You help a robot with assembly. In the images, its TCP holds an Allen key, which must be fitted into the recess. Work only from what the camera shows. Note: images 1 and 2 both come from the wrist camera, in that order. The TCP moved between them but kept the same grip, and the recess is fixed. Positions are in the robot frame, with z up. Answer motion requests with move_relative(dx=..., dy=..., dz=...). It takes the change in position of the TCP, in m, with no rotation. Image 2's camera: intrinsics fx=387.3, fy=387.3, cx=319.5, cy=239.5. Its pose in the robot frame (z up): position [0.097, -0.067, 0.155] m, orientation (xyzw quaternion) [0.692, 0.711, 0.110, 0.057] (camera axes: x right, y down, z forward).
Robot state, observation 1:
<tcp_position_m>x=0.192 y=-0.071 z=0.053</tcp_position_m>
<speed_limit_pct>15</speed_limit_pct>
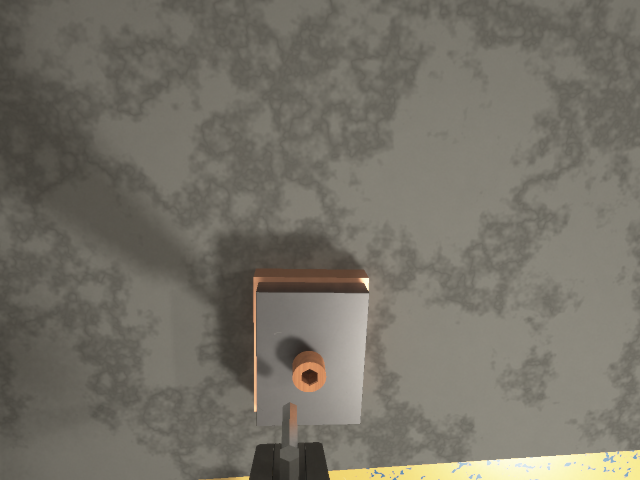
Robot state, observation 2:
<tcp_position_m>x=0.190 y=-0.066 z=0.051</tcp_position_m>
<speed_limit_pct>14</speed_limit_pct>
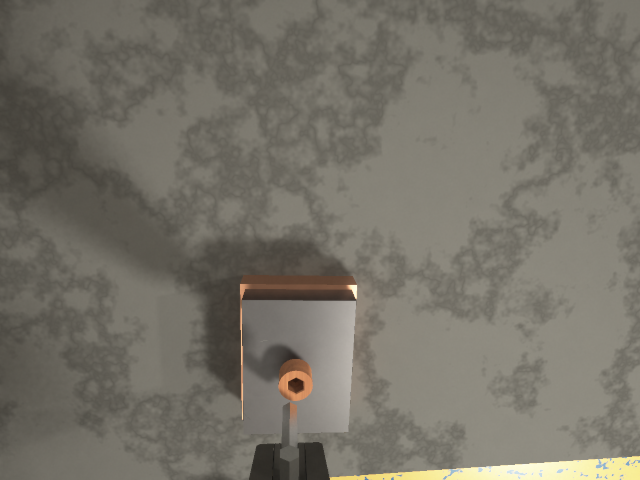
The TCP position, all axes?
x=0.190 y=-0.066 z=0.051
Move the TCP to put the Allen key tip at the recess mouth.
move_relative(dx=-0.008, dy=0.002, dz=-0.002)
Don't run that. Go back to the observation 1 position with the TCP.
move_relative(dx=0.002, dy=-0.005, dz=0.002)
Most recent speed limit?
14%
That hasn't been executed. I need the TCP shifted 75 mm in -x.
move_relative(dx=-0.075, dy=0.000, dz=0.000)
